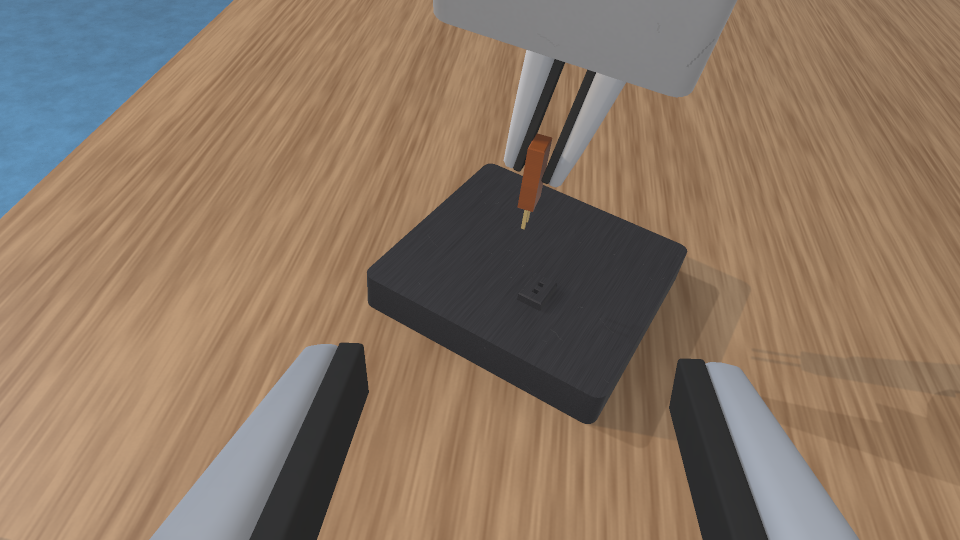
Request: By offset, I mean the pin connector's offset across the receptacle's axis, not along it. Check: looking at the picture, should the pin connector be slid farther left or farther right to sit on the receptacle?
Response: Farther right

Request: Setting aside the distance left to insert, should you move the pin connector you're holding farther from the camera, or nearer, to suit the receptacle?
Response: Nearer

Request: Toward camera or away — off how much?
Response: 1.2 mm away from the camera.

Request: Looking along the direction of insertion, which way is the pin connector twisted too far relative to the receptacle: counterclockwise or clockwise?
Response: counterclockwise

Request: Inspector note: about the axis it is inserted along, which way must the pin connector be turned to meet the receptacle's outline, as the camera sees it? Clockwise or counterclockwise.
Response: clockwise

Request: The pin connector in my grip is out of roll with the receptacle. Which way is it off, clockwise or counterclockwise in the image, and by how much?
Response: Counterclockwise, by 12°.
